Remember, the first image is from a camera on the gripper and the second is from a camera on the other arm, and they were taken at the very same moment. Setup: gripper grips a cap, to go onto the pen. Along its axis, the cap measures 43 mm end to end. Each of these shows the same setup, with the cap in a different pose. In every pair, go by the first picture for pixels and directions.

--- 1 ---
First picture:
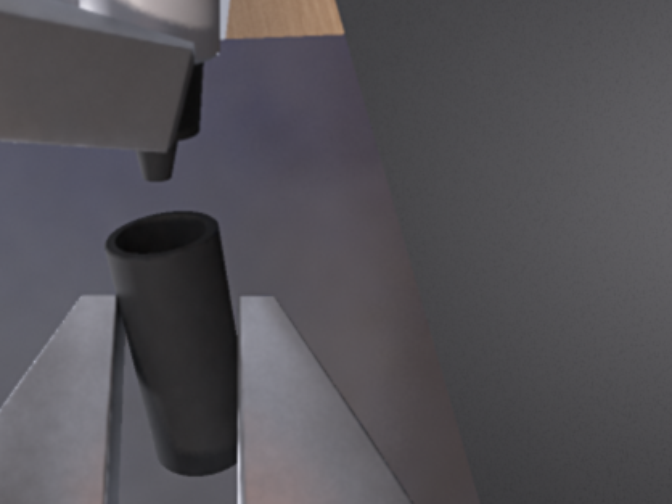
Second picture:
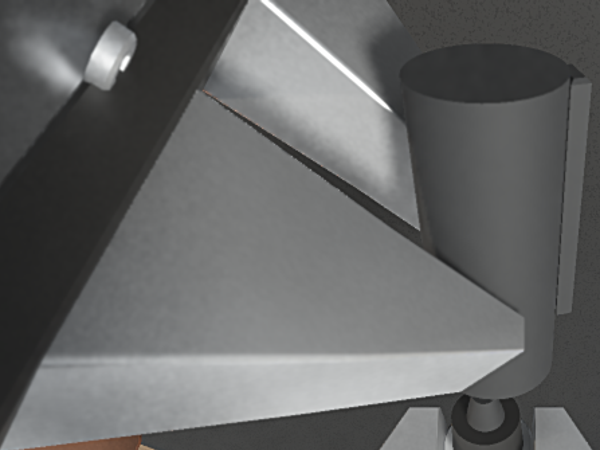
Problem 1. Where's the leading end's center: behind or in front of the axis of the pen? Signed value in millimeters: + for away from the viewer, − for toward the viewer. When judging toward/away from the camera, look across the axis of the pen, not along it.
2.3
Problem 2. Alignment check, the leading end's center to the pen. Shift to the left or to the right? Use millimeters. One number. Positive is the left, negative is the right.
0.3
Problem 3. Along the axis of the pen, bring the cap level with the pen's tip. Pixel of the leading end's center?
(158, 172)
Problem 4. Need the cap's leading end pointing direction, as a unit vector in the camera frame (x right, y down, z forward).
[-0.16, -0.87, -0.47]

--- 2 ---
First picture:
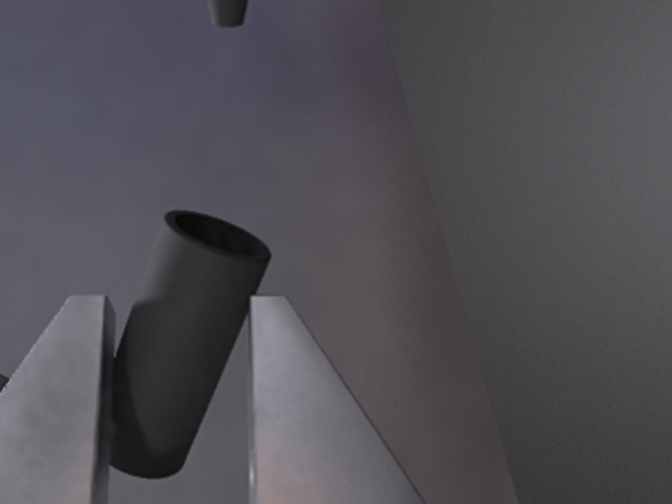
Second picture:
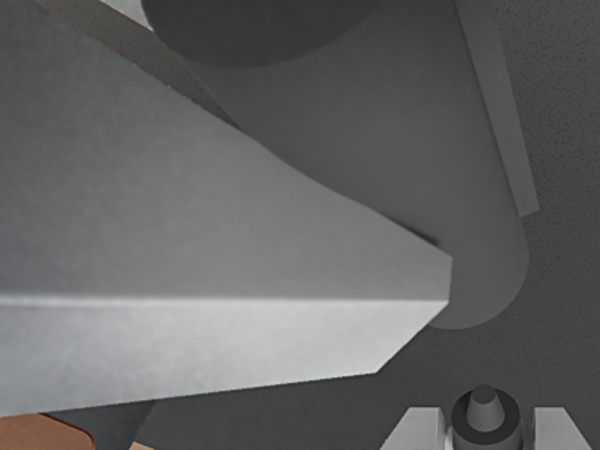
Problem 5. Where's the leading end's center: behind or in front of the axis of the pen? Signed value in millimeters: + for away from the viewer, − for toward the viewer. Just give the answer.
-1.7
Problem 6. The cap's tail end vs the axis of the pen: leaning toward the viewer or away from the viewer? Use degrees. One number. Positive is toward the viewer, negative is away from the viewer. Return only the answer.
10.1
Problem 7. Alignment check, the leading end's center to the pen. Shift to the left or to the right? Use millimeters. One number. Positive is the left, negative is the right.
-1.1
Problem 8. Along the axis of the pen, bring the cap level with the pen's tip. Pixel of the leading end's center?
(219, 26)
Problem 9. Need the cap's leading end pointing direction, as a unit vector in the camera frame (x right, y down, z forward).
[0.34, -0.87, -0.37]

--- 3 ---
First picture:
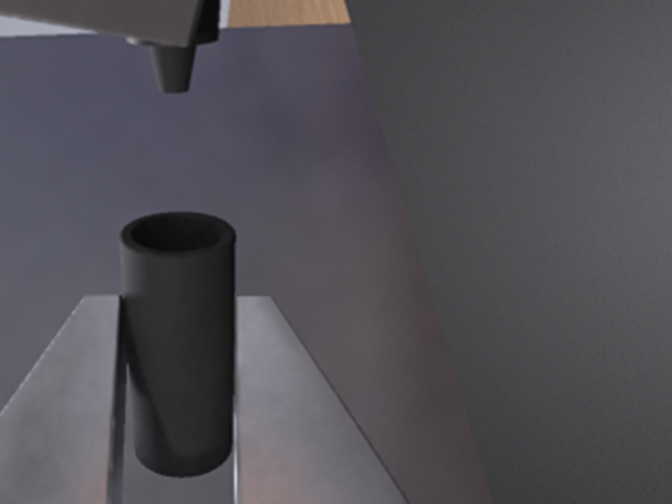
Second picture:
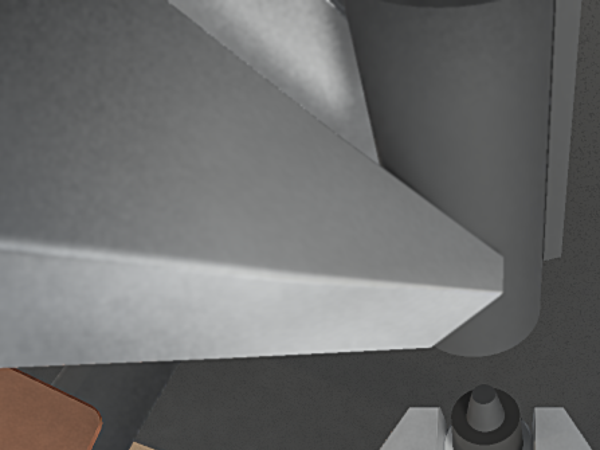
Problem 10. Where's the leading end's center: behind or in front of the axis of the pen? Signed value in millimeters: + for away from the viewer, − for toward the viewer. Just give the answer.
0.0
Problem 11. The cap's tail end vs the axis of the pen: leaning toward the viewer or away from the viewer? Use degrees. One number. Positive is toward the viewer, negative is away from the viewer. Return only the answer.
0.0
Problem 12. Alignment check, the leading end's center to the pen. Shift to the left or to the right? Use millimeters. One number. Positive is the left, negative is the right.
0.0
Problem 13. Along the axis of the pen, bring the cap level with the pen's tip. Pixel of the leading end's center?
(173, 90)
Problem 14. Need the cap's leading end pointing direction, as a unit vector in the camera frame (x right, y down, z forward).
[0.00, -0.88, -0.47]

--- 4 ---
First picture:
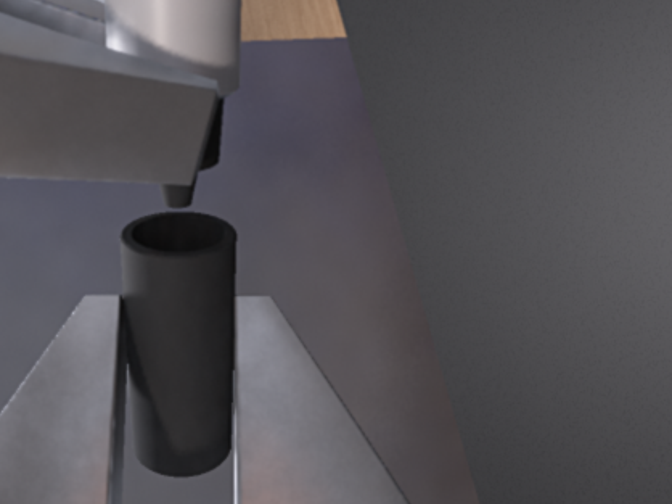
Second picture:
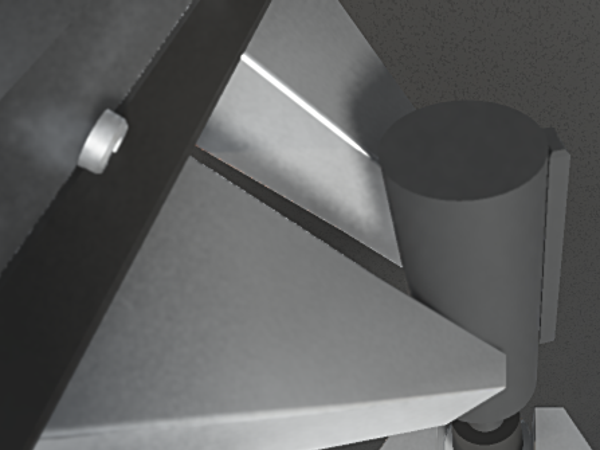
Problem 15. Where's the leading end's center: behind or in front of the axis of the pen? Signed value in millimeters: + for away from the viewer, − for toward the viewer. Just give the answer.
0.0
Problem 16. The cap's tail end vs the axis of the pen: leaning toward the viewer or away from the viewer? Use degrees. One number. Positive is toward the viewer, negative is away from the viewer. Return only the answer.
-0.2
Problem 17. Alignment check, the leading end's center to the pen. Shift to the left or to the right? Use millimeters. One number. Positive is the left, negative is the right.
0.0
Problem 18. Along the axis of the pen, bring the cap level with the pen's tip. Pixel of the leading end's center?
(177, 203)
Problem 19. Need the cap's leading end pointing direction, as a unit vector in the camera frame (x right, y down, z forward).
[0.00, -0.88, -0.48]
